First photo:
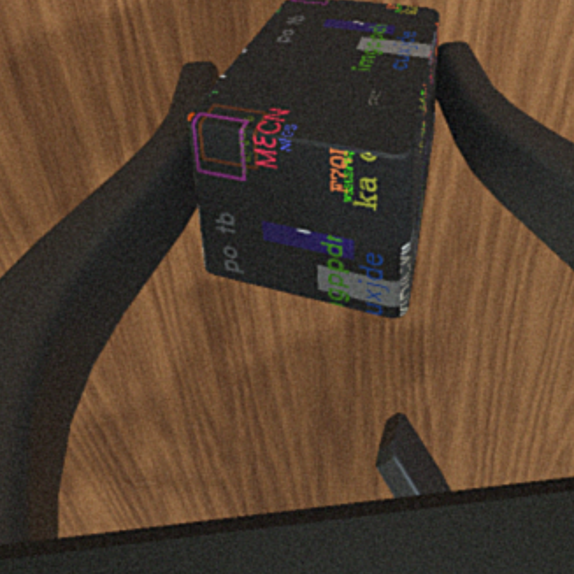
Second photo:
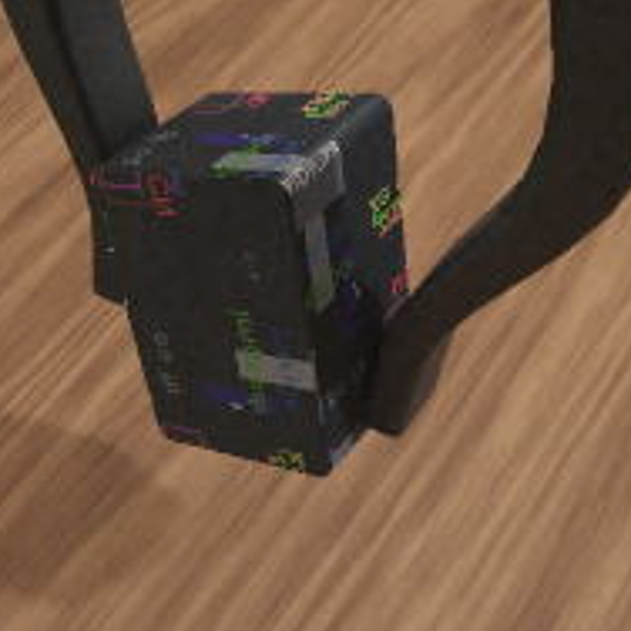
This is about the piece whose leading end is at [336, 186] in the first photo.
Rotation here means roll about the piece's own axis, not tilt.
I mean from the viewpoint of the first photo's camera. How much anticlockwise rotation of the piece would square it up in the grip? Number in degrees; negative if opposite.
20

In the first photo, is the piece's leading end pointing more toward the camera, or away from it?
Away

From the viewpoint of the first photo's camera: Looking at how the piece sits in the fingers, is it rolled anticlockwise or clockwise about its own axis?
Clockwise

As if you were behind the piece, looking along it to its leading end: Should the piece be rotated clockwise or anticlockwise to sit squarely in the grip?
Anticlockwise
